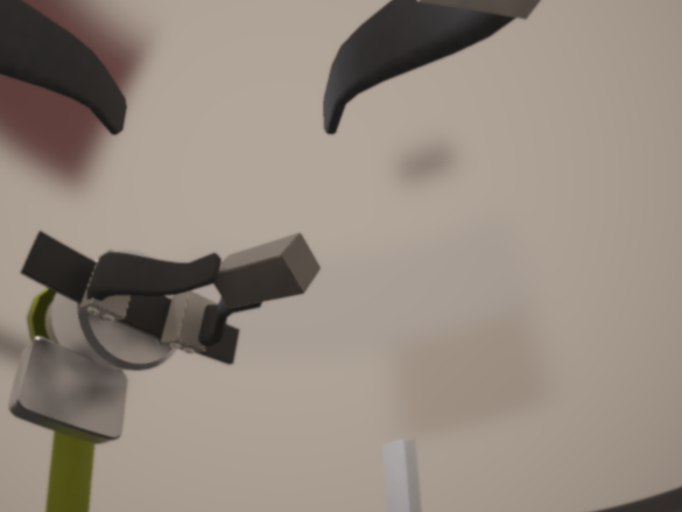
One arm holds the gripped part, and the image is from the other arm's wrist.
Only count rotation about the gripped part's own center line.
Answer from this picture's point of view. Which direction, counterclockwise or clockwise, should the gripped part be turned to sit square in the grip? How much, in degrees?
counterclockwise, 31°
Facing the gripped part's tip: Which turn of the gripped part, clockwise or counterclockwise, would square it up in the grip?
counterclockwise
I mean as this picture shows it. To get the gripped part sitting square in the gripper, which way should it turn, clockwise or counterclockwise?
counterclockwise
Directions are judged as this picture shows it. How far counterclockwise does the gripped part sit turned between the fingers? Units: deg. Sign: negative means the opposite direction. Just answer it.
-31
